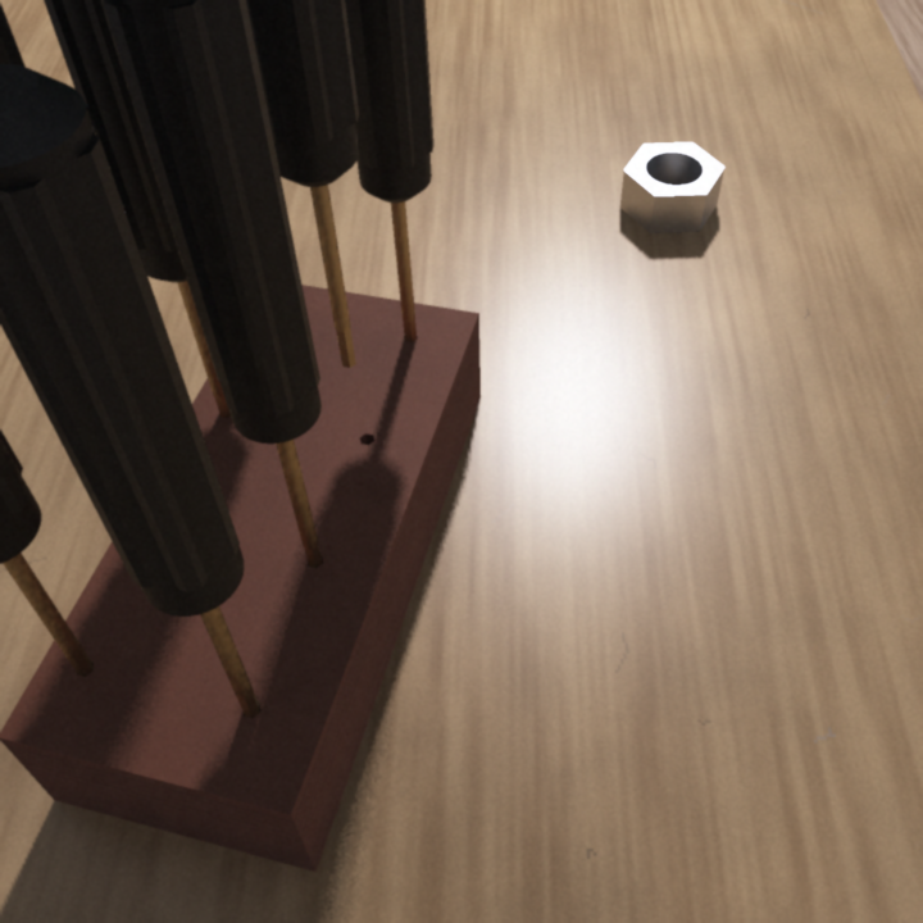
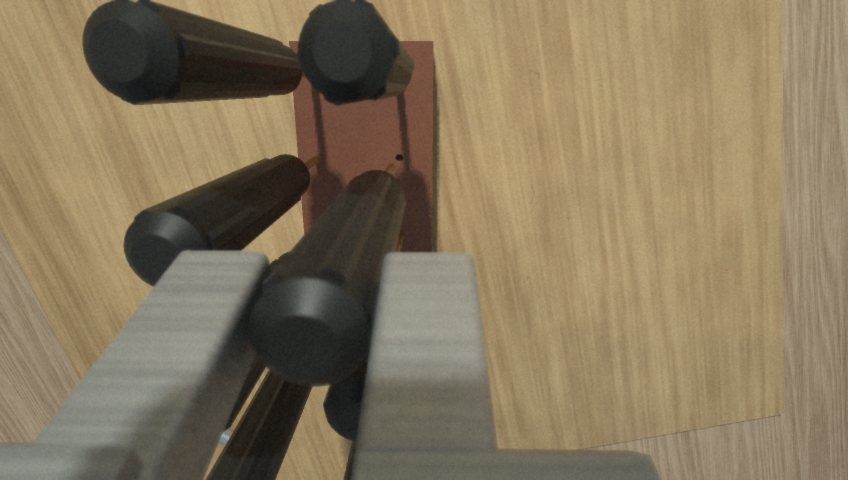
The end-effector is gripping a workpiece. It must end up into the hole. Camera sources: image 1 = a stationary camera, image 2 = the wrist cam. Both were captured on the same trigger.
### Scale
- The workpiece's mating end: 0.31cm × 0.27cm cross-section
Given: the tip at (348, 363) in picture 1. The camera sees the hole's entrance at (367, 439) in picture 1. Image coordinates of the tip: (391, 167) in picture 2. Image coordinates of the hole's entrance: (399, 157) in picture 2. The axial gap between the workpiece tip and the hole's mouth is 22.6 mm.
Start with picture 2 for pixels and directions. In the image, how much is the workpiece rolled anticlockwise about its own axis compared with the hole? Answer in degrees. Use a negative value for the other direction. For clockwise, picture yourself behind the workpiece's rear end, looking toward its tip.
0
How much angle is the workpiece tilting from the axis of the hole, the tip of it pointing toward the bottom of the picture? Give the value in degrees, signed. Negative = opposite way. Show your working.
Tip at (391, 167)
50 mm back along its center line: (375, 199)
If it were straight, that would be at (375, 198)
The difference has a component of 1.3 px toward the bottom of the picture
At about 3.81 px/mm, that's 1.3 / 3.81 = 0.3 mm
Its rear end leans asin(0.3 / 50) = 0° that way
Final answer: 0
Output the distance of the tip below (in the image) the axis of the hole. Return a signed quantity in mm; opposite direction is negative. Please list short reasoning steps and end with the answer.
Tip at (391, 167), hole at (399, 157)
Gap along the axis ≈ 22.6 mm
Pushed straight in, it lands at (396, 158)
Its miss has a component of 0.1 px toward the bottom of the picture
Scale that way ≈ 2.49 px/mm
Offset = 0.1 / 2.49 = 0.0 mm
Final answer: 0.0
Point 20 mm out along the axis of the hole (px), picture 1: (356, 373)
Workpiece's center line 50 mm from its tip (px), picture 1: (311, 140)
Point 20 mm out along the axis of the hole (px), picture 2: (395, 165)
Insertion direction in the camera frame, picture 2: [0.02, -0.31, 0.95]
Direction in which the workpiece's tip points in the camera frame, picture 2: [0.02, -0.31, 0.95]
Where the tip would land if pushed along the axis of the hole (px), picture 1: (361, 438)
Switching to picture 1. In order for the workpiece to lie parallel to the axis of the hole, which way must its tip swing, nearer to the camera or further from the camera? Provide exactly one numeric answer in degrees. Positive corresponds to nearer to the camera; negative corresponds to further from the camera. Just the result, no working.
0
